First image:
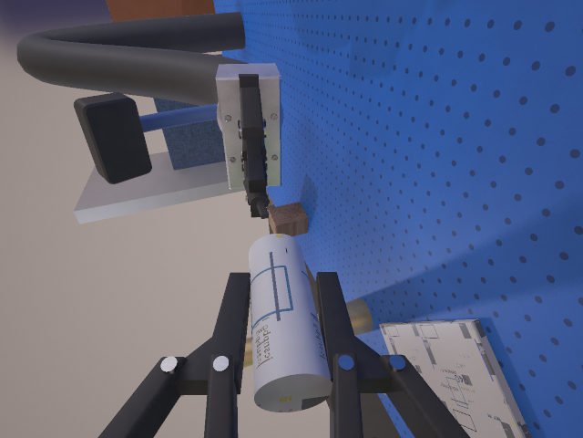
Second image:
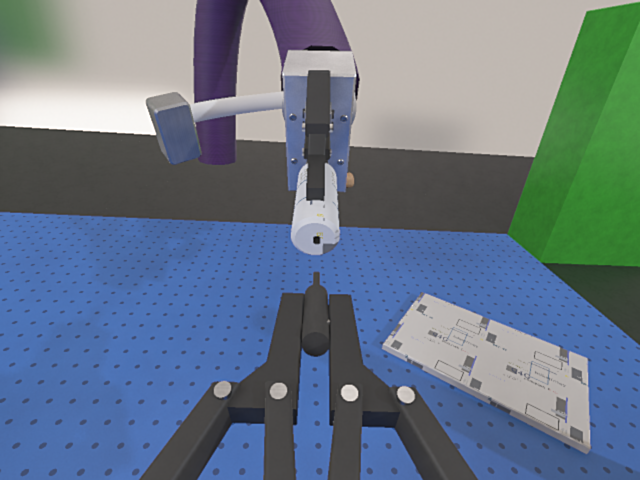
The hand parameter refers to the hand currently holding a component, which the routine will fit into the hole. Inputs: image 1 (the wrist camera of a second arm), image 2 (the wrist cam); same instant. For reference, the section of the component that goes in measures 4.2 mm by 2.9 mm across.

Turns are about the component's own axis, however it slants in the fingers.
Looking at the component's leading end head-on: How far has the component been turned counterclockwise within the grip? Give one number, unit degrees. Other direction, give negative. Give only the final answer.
0
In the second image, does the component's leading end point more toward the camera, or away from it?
away
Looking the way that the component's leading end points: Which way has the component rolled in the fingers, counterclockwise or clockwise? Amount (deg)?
0°
